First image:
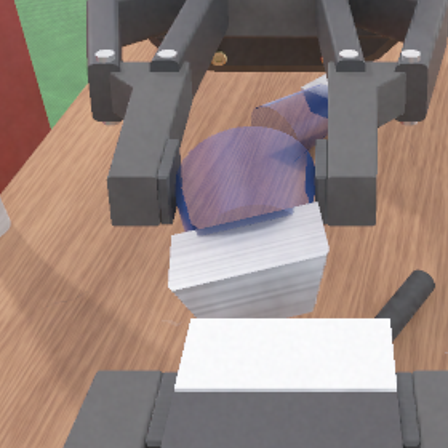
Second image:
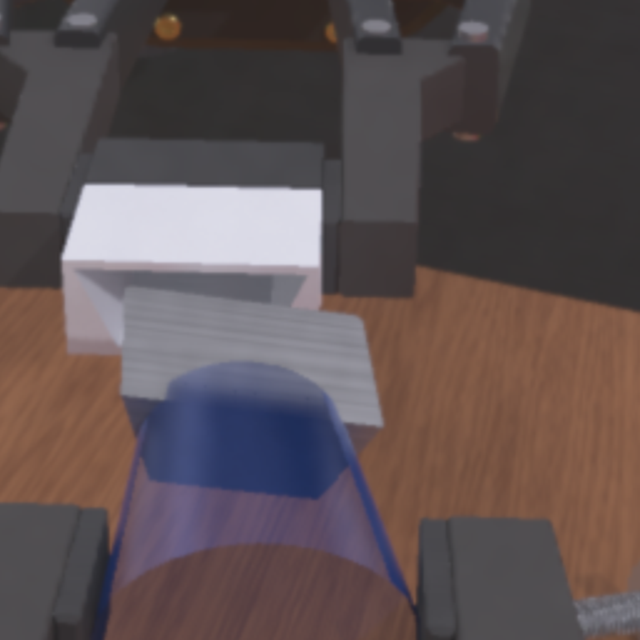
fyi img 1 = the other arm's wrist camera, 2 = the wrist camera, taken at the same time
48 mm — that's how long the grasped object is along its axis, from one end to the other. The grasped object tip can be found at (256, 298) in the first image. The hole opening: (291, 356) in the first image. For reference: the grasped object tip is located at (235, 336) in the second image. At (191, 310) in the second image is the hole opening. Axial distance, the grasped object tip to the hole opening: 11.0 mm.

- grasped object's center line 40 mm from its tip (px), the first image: (247, 199)
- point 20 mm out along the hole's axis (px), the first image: (295, 292)
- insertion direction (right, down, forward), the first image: [0.00, 0.33, -0.94]
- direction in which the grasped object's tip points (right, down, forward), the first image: [0.11, 0.32, -0.94]
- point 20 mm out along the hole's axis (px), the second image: (174, 412)
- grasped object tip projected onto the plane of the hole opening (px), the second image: (241, 283)
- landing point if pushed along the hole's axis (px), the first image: (251, 334)
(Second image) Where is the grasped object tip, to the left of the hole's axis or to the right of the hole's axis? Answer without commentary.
right
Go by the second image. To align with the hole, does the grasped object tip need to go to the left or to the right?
left
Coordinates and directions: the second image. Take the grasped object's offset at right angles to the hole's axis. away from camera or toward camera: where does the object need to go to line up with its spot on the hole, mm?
away from camera, 5 mm
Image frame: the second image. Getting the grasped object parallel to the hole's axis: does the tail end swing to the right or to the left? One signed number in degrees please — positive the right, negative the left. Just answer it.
-6
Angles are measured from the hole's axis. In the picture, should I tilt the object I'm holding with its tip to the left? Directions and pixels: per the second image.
No
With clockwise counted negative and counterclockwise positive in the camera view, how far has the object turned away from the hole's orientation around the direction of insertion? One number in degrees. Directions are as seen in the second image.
-11°
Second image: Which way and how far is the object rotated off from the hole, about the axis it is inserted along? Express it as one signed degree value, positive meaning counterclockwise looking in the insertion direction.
-11°
